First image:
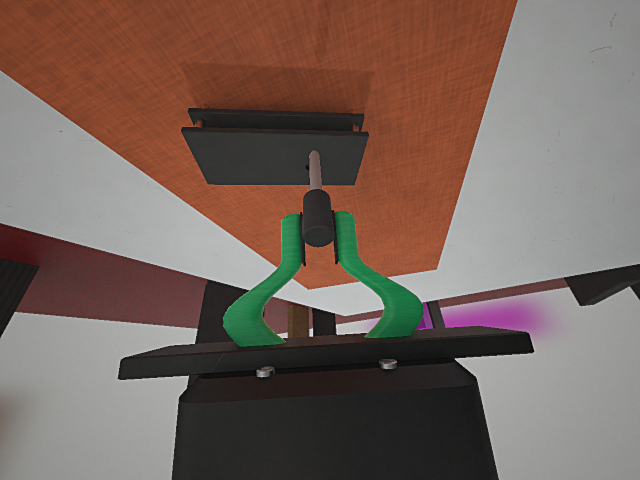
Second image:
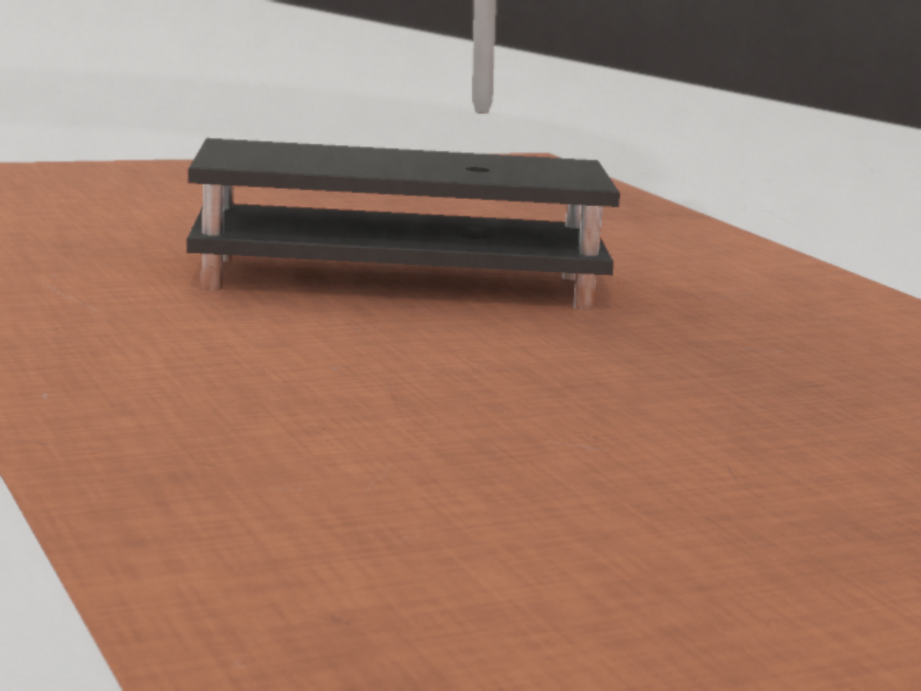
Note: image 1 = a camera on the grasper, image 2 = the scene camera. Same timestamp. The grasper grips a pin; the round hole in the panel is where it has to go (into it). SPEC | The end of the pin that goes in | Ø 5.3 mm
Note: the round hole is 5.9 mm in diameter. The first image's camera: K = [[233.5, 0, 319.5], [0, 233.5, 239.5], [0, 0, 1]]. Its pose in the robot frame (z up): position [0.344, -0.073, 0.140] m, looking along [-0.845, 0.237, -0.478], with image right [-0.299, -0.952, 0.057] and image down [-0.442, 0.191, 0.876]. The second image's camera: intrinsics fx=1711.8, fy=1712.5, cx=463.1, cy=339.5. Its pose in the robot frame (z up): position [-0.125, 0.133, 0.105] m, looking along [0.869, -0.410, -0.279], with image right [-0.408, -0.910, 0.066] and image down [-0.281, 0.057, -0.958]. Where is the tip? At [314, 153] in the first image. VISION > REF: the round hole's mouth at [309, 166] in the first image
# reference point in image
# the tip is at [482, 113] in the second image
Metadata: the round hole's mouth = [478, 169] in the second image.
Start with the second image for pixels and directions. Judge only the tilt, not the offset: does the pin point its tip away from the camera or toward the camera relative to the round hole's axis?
Toward
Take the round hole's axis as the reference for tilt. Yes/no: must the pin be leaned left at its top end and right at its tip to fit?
no
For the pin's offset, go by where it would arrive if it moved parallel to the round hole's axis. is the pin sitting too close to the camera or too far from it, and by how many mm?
too far from the camera, 19.8 mm
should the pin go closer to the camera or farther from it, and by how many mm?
closer to the camera, 19.8 mm
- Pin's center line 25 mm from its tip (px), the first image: [315, 180]
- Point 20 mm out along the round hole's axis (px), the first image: [310, 191]
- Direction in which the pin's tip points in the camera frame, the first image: [-0.04, -0.75, 0.67]
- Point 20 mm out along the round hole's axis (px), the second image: [483, 86]
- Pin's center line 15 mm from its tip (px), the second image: [483, 52]
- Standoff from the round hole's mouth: 10.6 mm
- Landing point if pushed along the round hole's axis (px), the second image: [479, 155]
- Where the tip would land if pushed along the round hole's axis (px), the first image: [313, 139]
